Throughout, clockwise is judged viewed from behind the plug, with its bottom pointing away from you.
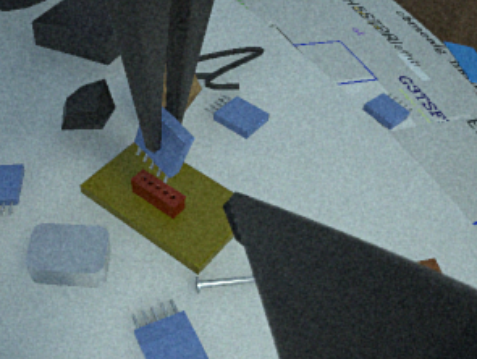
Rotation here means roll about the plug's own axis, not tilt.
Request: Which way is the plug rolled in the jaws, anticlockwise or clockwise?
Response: Clockwise
